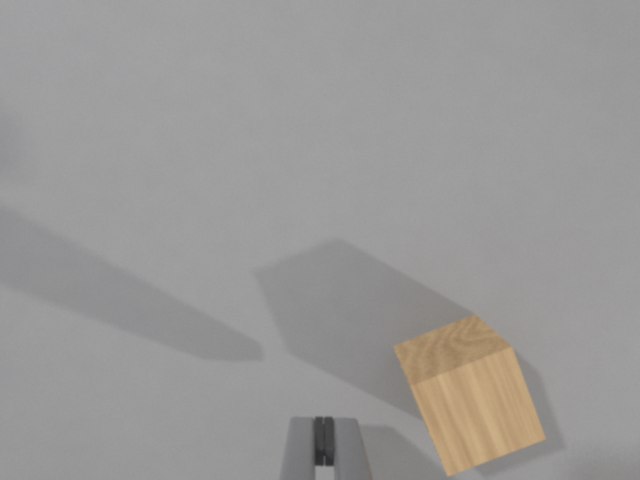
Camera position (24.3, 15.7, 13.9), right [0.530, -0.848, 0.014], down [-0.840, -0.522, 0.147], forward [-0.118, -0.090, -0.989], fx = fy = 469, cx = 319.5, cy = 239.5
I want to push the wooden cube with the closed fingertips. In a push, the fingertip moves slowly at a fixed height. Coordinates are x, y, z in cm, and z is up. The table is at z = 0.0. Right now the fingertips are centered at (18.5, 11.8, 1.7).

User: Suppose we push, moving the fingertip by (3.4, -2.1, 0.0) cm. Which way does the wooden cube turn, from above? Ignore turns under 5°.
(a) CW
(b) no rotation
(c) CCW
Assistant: a
